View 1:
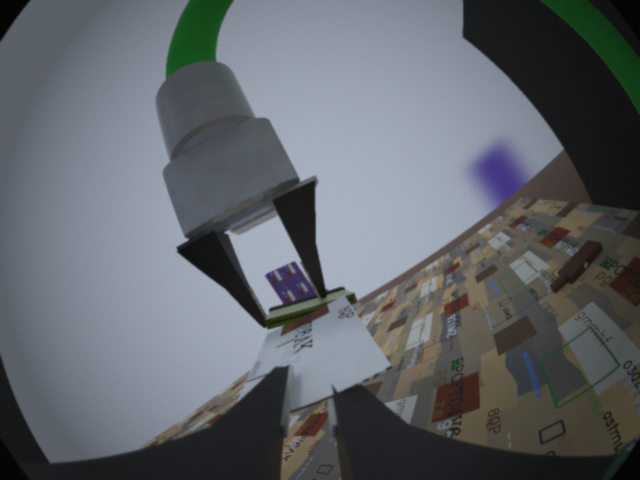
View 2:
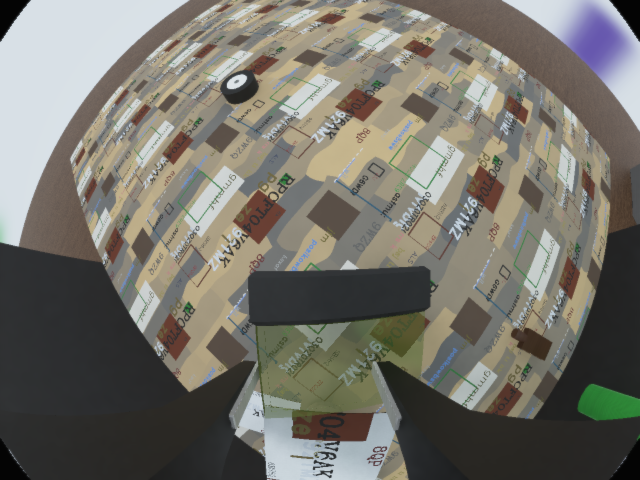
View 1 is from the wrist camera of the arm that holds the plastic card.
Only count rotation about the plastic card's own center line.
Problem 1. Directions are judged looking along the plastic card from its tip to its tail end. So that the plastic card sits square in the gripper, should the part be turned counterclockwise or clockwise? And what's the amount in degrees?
27.0° counterclockwise
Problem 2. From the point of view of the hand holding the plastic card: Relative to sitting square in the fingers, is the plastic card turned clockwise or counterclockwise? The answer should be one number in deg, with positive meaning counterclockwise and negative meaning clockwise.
+27.0
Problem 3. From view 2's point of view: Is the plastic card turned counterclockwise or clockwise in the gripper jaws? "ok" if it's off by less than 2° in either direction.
Clockwise
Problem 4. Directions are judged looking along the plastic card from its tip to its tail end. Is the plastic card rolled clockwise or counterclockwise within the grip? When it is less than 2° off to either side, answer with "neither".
Clockwise
